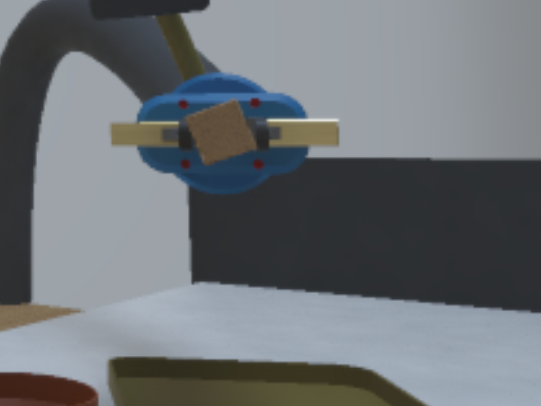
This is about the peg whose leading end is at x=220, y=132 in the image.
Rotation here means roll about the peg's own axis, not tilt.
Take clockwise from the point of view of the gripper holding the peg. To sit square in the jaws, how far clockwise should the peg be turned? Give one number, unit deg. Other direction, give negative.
-19.7
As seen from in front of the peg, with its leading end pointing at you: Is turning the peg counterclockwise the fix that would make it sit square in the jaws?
no
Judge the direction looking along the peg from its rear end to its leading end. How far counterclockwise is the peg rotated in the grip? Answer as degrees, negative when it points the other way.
-19.7
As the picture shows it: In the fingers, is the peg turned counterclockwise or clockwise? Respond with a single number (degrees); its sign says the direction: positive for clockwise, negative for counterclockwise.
-19.7
